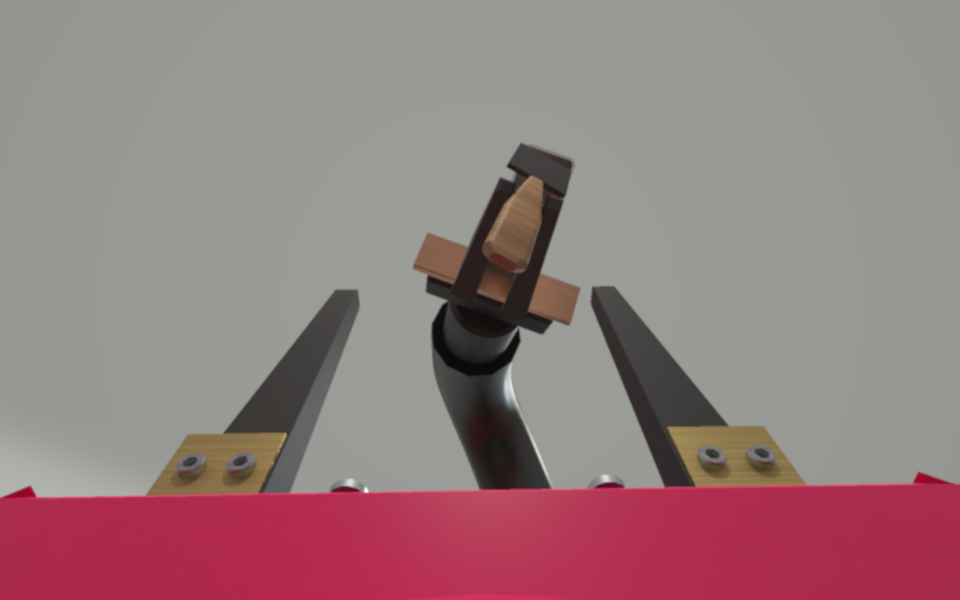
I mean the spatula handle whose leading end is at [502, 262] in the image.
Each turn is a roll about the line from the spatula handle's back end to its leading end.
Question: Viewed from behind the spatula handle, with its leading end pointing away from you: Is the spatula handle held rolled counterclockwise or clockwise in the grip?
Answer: counterclockwise

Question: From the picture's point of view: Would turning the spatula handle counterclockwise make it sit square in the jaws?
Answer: yes

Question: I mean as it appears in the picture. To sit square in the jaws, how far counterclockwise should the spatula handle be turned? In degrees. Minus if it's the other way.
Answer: +9.1

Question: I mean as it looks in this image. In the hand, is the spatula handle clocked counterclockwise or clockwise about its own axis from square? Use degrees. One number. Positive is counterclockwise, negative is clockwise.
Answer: -9.1
